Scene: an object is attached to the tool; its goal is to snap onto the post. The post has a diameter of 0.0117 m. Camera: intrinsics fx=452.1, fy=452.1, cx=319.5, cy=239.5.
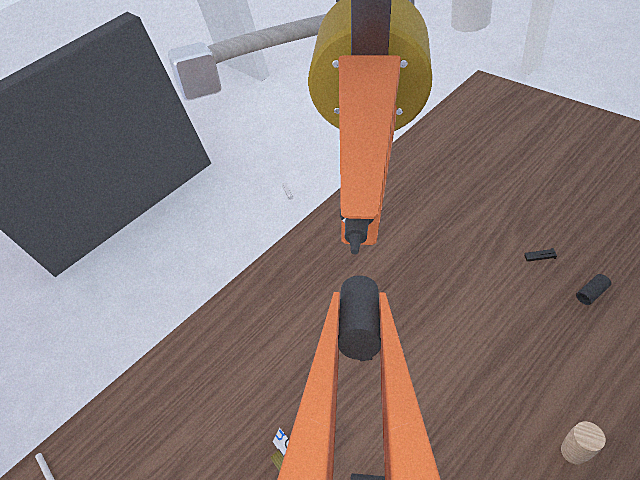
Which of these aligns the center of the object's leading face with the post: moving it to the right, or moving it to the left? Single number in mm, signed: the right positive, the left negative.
-3.2
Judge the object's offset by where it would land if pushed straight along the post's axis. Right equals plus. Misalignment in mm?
3.2 mm
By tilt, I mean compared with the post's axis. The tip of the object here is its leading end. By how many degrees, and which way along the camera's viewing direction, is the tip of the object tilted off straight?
17° away from the camera
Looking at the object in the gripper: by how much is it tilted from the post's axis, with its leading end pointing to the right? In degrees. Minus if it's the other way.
-2
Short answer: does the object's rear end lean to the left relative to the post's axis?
No
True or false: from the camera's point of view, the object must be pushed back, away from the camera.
True
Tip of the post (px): [354, 252]
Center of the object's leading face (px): [359, 289]
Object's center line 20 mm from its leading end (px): [359, 324]
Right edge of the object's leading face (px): [378, 290]
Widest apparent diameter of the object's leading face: 37 px
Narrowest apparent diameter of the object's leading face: 29 px
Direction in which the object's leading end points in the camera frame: [0.08, -0.54, 0.84]
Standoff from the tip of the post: 26.0 mm
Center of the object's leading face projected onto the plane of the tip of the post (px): [362, 241]
